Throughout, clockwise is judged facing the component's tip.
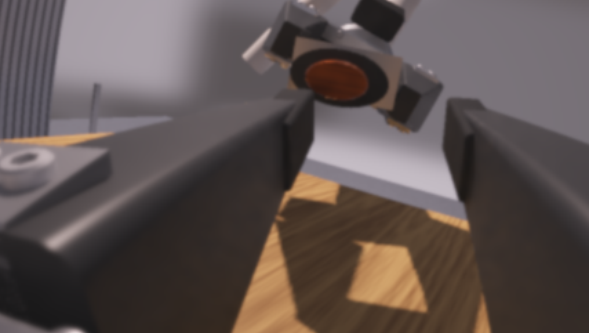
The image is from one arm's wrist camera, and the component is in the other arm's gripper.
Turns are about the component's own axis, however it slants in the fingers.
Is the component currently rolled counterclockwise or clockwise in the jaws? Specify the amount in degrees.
counterclockwise, 18°
